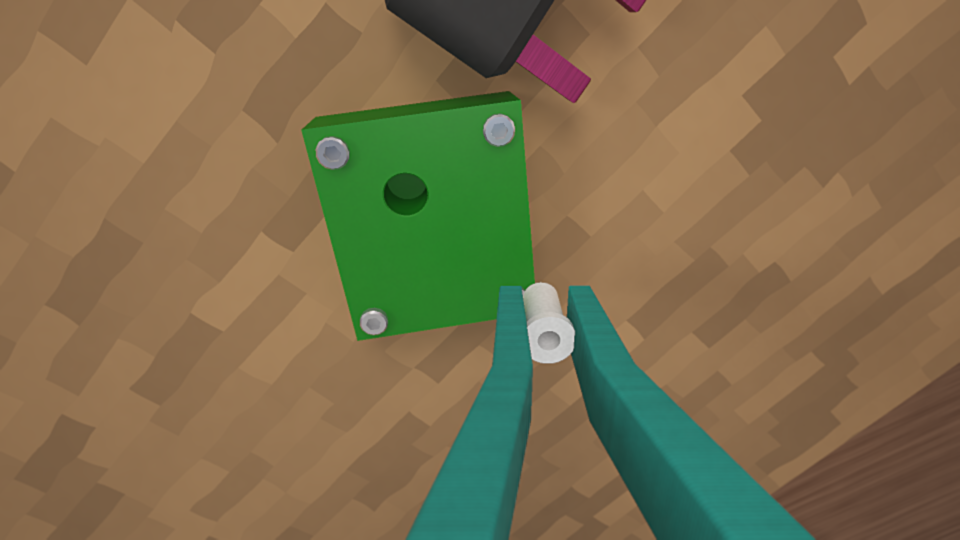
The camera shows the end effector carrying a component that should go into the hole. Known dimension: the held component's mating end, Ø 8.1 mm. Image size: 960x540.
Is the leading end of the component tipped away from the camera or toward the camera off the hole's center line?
away
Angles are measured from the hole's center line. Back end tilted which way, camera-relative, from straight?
Toward the camera.
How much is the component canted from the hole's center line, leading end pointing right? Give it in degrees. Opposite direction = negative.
+6
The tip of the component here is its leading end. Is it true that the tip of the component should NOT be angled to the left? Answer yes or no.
no
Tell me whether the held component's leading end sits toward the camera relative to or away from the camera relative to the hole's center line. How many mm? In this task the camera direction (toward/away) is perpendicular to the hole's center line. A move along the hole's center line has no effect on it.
away, 28.5 mm
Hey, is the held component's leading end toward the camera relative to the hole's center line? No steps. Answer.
no
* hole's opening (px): (405, 195)
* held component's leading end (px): (540, 298)
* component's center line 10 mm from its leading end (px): (544, 320)
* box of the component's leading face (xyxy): [523, 282, 557, 313]
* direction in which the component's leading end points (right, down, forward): [0.00, -0.42, 0.91]
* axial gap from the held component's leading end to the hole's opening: 10.3 mm
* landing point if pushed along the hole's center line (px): (531, 278)
